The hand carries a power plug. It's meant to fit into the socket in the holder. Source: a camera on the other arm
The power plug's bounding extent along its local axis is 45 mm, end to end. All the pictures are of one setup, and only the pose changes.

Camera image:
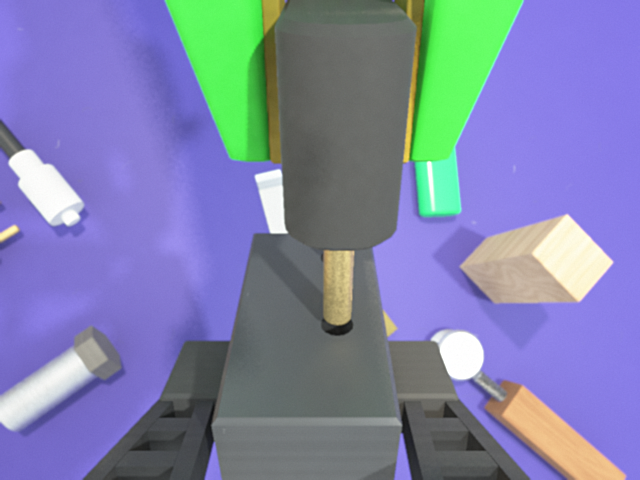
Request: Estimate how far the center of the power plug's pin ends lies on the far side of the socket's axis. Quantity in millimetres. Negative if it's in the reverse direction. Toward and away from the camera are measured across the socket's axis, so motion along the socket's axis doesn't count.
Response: 0
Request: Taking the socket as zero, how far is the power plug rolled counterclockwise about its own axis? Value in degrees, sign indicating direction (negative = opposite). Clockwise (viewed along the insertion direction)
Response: 0
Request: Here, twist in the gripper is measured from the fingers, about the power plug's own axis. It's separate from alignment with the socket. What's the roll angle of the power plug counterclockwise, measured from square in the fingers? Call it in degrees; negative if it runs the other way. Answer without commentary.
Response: 0
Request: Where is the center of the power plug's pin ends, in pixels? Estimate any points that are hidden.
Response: (335, 281)
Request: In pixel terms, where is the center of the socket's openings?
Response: (335, 288)

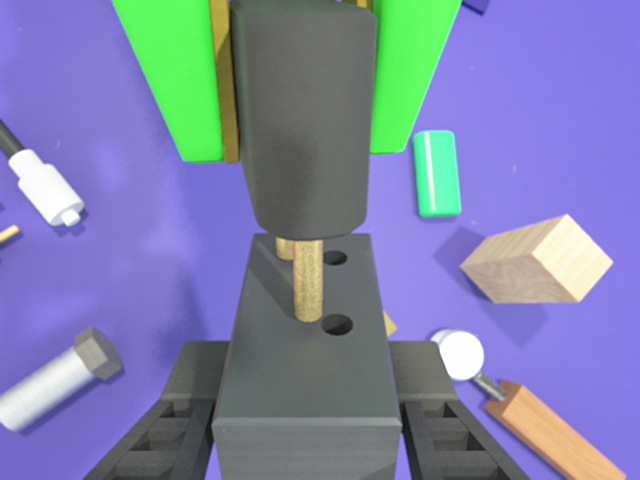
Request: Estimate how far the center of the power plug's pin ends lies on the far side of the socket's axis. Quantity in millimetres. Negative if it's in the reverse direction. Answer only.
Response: 0
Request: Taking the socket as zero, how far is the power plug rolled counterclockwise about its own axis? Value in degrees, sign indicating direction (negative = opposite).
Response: 13
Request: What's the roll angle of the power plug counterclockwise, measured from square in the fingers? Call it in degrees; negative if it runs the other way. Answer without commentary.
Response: 5
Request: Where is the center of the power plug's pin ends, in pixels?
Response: (297, 282)
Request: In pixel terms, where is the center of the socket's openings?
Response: (335, 288)

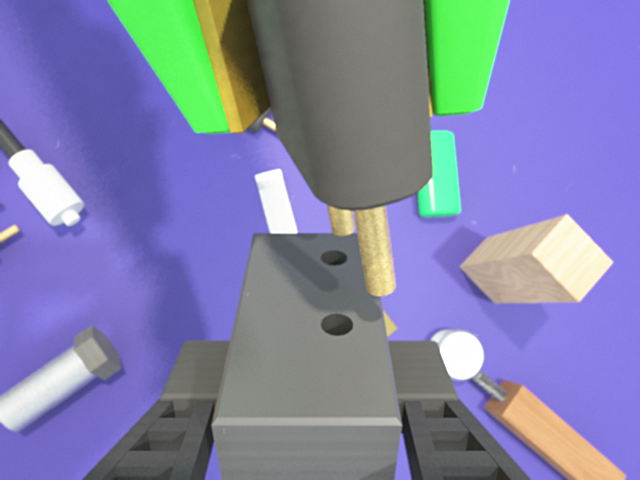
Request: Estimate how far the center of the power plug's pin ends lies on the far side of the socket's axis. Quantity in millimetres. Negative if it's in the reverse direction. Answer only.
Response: -2
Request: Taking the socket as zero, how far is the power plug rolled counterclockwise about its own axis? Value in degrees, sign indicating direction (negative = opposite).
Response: 15
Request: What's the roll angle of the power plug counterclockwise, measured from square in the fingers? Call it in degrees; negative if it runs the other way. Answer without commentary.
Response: 31
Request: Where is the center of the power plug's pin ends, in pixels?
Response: (360, 257)
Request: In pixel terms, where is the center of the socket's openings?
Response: (335, 288)

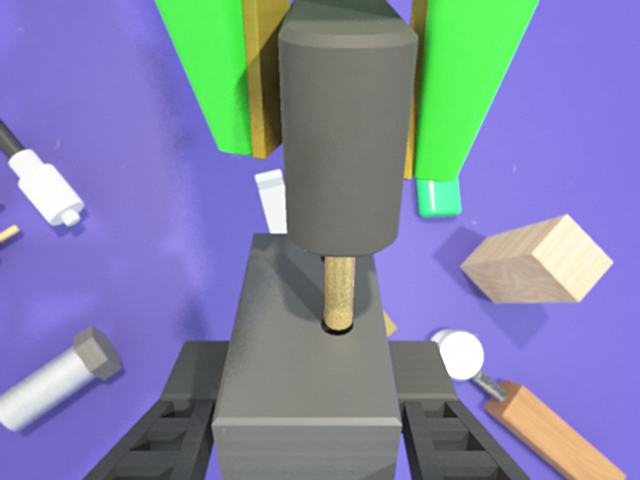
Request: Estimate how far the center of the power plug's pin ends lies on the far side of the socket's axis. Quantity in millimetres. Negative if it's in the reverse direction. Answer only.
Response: 0
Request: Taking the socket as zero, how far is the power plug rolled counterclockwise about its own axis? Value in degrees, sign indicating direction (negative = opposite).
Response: 0
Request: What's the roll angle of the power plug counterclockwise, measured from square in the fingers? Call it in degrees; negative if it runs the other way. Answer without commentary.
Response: 19
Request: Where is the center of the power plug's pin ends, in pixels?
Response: (336, 286)
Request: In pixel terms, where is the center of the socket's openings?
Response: (335, 288)

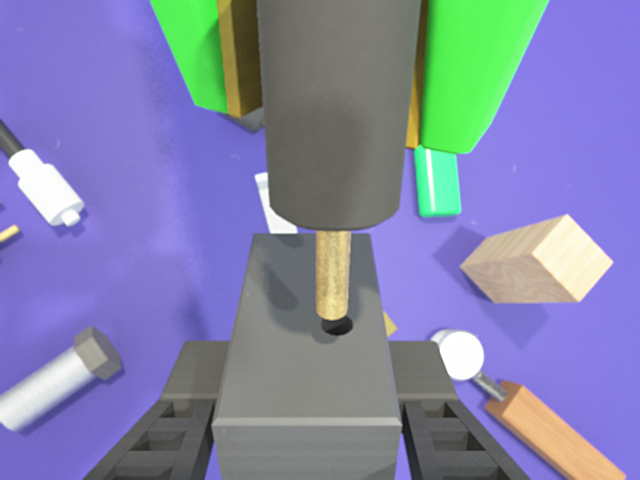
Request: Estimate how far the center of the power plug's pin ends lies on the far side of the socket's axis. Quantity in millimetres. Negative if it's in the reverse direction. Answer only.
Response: -7
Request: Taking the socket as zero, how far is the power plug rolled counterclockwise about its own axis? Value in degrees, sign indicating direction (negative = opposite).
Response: -1
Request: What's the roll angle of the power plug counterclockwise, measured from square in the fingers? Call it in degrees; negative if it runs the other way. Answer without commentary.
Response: 27
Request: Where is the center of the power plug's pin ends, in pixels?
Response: (331, 272)
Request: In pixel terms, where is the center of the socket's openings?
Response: (335, 288)

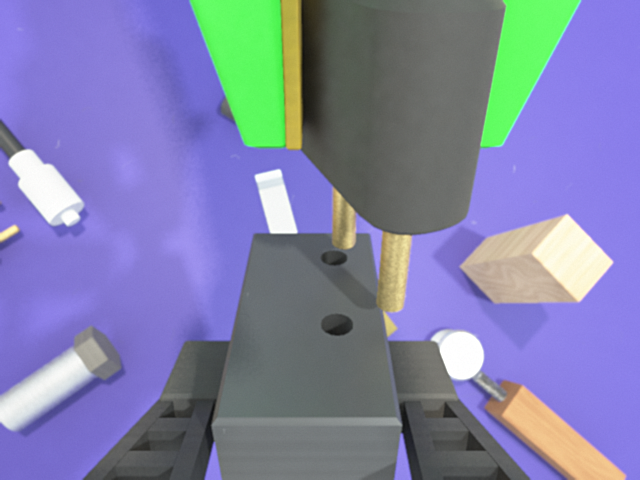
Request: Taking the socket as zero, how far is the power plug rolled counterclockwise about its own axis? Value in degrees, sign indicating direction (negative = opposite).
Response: 21
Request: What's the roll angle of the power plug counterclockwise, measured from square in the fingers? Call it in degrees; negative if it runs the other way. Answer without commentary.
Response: 21
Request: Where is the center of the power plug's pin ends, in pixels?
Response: (364, 272)
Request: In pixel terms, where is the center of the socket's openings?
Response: (335, 288)

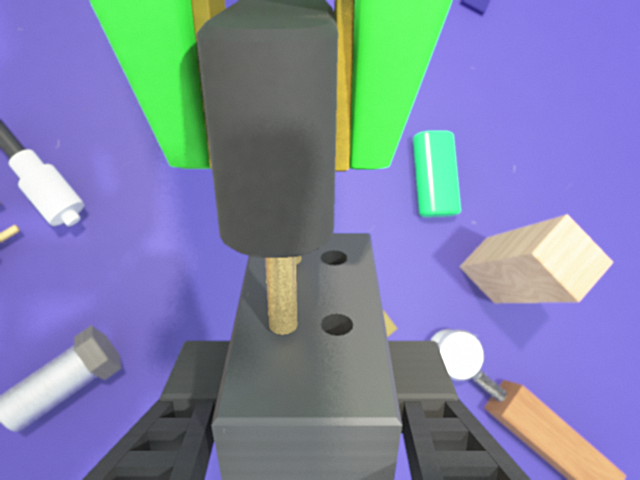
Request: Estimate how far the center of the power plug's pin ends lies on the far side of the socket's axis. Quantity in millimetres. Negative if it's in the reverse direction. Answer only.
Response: -1
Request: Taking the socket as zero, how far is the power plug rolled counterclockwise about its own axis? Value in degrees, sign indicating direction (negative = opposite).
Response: 0
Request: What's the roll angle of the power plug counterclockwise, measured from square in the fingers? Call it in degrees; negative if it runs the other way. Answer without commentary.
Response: 0
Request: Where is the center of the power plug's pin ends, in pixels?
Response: (286, 291)
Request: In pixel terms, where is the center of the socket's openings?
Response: (335, 288)

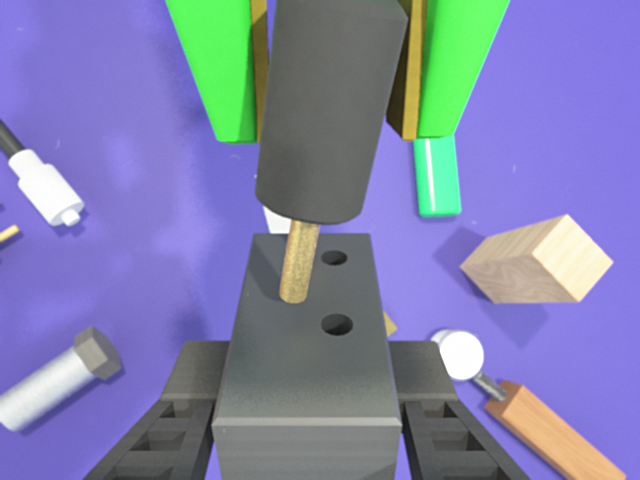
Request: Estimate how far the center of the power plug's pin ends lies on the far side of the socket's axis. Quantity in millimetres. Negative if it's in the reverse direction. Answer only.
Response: 3
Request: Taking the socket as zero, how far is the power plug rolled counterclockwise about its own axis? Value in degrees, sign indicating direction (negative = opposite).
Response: -5
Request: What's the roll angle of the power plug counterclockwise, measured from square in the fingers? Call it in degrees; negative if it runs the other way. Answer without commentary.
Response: -11
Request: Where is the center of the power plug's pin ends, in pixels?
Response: (299, 265)
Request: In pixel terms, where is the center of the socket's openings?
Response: (335, 288)
